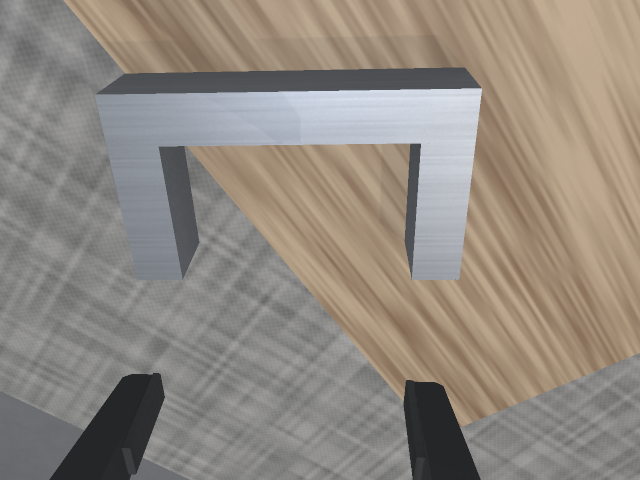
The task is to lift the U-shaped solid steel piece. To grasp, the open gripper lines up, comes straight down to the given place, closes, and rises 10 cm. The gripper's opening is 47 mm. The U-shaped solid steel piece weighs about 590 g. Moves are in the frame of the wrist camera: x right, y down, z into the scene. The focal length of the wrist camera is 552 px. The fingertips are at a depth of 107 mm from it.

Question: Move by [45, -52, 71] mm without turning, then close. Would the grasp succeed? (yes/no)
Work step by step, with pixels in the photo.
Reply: Open fingertips: [363, 167] and [509, 170]
Their height above the table: 8 mm
Way in: clear.
The fingers overlap it by 16 mm from their tips.
Width at the pads: 15 mm
Once gripped, the pads press on it head-on.
Weight: about 590 g
Center of mass: [292, 151], 46 mm horizontally from the middle of where it's gripped
The pads can hold that.
Answer: yes

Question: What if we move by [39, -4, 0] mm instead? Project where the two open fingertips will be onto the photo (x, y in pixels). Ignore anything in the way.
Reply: [360, 364] and [604, 370]

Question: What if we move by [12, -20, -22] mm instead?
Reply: [200, 292] and [506, 299]

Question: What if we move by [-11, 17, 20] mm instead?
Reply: [137, 437] and [341, 443]

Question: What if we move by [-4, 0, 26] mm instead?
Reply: [179, 356] and [372, 361]

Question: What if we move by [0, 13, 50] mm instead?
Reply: [212, 385] and [377, 389]

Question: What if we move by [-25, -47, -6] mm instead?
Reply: [21, 140] and [274, 144]
